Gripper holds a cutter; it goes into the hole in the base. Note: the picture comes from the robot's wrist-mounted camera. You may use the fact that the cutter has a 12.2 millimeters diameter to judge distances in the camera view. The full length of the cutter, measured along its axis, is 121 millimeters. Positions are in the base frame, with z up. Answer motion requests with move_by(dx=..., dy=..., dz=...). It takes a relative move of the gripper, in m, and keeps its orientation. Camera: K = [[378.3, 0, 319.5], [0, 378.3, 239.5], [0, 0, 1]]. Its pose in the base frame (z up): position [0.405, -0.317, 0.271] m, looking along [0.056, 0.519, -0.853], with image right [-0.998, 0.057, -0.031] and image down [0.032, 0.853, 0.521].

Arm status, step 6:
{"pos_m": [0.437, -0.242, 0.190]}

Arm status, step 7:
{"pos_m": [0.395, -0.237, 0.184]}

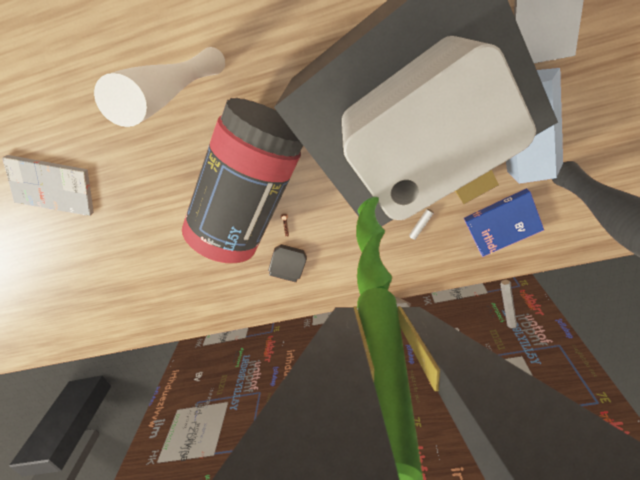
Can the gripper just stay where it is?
move_by(dx=0.000, dy=0.000, dz=0.000)
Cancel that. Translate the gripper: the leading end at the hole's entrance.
move_by(dx=-0.016, dy=-0.006, dz=0.000)
